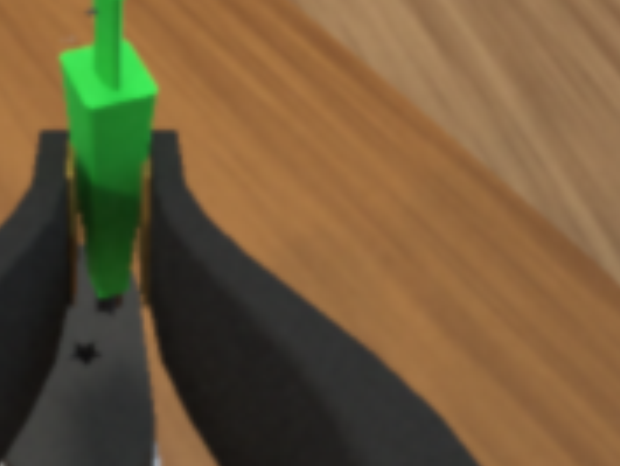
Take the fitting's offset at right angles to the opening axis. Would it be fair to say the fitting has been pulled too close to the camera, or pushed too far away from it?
pushed

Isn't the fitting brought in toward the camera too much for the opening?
No

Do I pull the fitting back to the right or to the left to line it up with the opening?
left

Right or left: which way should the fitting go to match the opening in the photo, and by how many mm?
Left, 3 mm

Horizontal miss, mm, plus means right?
3 mm

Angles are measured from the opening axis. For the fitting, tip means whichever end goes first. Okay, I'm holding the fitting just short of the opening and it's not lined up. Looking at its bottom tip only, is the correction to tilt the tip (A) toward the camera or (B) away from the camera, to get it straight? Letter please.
A

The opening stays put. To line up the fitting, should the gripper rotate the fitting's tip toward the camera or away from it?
Rotate the tip 3° toward the camera.

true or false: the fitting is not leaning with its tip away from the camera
false
